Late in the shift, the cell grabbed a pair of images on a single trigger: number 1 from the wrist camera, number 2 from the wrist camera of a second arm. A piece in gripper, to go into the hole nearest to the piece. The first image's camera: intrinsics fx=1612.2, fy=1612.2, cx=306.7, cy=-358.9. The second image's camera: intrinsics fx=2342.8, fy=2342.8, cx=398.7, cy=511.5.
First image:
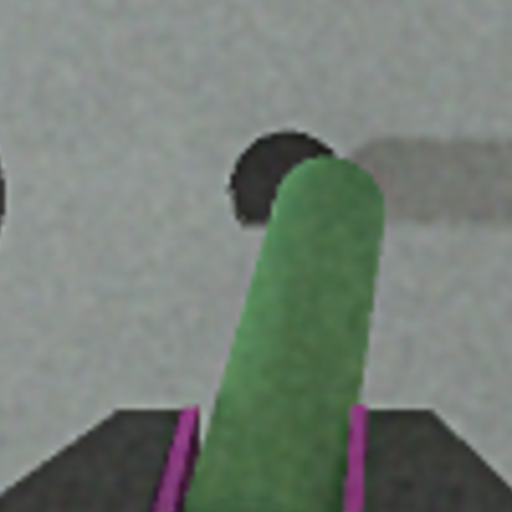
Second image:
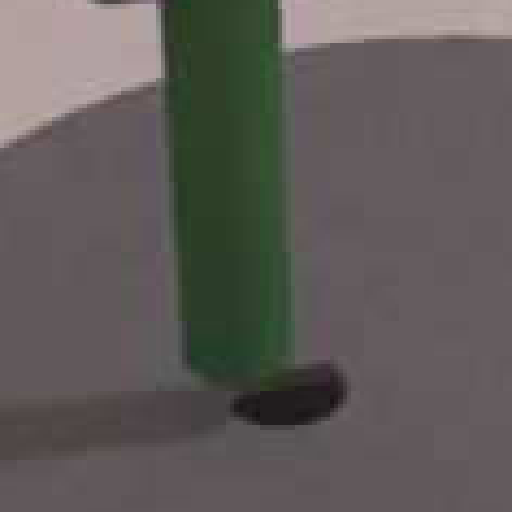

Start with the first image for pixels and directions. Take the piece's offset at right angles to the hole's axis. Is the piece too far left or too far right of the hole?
right

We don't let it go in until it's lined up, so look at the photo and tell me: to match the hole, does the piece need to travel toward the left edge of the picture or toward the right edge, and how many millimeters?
Toward the left edge, 4 mm

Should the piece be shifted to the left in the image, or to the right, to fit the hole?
It should be shifted to the left.

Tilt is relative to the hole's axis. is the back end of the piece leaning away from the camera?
yes

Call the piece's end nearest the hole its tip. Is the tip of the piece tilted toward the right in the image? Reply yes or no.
yes

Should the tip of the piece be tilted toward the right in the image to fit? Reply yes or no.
no

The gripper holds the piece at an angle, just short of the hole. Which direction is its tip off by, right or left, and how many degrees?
Right, 2.5 degrees
